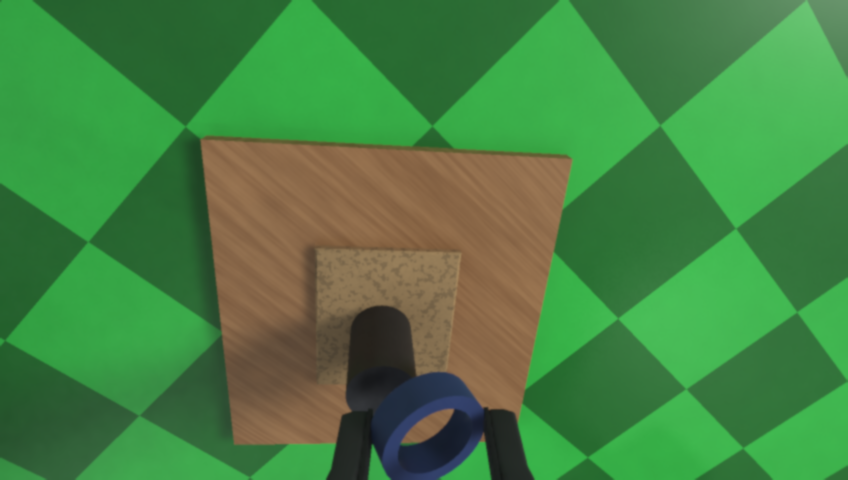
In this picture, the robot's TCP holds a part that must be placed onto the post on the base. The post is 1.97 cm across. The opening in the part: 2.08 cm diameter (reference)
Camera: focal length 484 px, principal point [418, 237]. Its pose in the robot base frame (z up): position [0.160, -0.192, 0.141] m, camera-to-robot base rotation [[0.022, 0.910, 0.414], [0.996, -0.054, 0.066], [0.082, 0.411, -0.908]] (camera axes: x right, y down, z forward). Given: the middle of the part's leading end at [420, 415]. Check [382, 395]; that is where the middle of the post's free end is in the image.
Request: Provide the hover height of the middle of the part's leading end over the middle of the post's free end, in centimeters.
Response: 0.5 cm
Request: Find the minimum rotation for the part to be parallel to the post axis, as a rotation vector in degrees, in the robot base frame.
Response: [20, -3, 0]
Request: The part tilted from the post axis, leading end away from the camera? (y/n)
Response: no
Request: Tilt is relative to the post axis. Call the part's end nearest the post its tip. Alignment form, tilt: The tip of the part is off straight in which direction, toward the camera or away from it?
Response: The tip is off straight by 3° toward the camera.
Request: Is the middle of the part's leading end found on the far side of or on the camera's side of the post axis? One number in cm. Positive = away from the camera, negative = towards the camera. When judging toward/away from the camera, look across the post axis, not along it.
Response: 0.3
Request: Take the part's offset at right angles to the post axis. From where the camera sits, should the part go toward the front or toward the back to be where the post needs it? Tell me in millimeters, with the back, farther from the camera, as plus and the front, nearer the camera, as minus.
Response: -3 mm
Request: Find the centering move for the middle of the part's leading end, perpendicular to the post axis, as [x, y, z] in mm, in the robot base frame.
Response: [-3.3, -10.0, 0.0]
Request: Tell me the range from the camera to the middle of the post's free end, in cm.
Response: 13.8 cm
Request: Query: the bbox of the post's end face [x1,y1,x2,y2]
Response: [345, 366, 418, 422]
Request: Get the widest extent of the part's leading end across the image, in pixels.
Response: 110 px
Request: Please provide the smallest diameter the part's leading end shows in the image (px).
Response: 70 px
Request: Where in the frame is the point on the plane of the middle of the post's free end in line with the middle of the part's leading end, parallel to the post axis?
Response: [419, 401]
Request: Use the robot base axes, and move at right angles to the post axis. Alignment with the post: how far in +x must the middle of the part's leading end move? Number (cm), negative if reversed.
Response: -0.3
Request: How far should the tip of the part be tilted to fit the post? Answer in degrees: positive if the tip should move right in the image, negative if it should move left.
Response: +20°
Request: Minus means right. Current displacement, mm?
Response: -10 mm
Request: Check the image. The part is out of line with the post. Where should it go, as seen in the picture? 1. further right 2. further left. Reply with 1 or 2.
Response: 2
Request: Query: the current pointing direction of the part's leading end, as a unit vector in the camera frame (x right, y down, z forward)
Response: [-0.41, -0.41, 0.81]
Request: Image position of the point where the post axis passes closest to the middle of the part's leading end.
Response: [382, 408]
